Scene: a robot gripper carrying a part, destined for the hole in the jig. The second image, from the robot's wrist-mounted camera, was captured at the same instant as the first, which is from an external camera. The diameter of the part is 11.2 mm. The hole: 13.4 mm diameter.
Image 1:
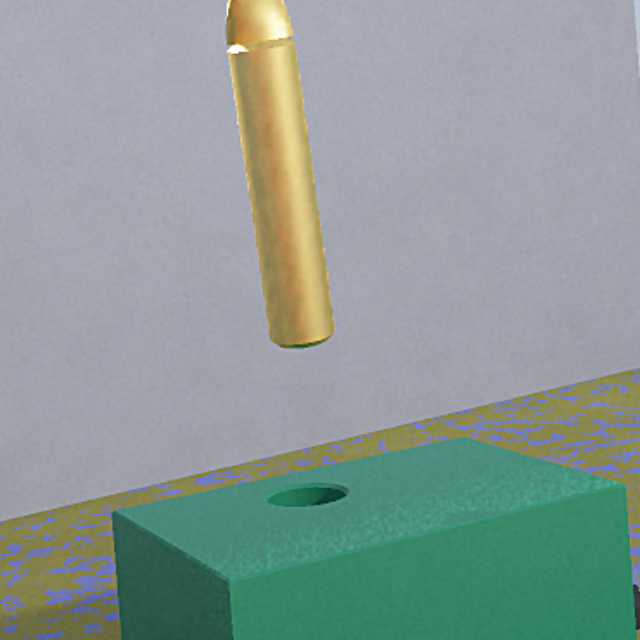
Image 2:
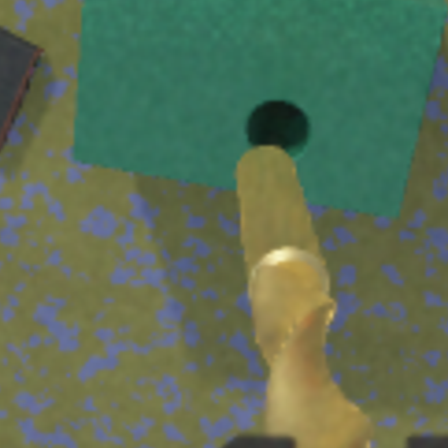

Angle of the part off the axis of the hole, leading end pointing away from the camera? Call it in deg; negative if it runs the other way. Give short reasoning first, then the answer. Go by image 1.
If it were straight, the part would be seen about 81° from end-on
It's seen about 73° from end-on
Its rear end leans 81 - 73 = 8° nearer to the camera, so its leading end points further from the camera
Answer: 8
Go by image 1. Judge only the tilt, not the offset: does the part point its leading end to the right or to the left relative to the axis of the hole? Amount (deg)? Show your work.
Leading end at (303, 340)
50 mm back along its center line: (261, 49)
If it were straight, that would be at (280, 46)
The difference has a component of 19.2 px to the left
At about 6.0 px/mm, that's 19.2 / 6.0 = 3.2 mm
Its rear end leans asin(3.2 / 50) = 4° that way, so its leading end points to the right
Answer: right, 4°
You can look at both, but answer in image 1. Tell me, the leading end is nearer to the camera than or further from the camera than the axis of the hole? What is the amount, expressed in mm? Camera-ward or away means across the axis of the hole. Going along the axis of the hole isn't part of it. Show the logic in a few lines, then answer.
Image 1: leading end at (303, 340), hole at (306, 494)
Image 2: leading end at (265, 172), hole at (278, 132)
Let g be the gap along the axis, d the offset away from image 1's camera, and s the offset to the right in image 1
s ≈ 1.5 mm
In image 1 it looks 25.3 mm out along the axis: 0.97 g + 0.26 d = 25.3
In image 2 it looks 7.8 mm out along the axis: 0.33 g + 0.83 d - 0.44 s = 7.8
Solving: g = 26.1 mm, d = -0.2 mm
Answer: nearer, 0.2 mm
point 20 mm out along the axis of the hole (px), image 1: (297, 377)
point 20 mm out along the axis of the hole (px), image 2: (272, 166)
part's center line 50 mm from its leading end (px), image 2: (288, 284)
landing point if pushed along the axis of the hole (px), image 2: (273, 126)
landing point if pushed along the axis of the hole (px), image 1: (315, 494)
